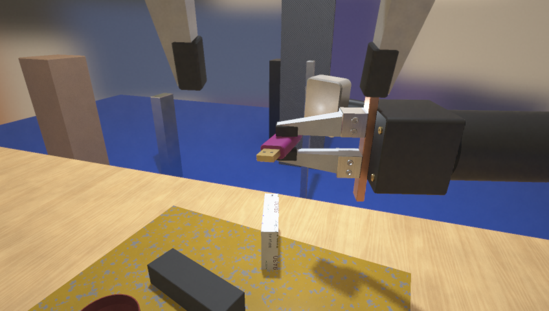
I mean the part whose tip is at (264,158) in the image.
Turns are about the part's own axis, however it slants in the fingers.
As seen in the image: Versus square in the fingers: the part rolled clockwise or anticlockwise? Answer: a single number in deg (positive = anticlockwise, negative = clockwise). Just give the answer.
6.1
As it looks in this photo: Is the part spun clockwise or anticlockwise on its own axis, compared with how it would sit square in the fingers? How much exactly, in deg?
6.1 degrees anticlockwise
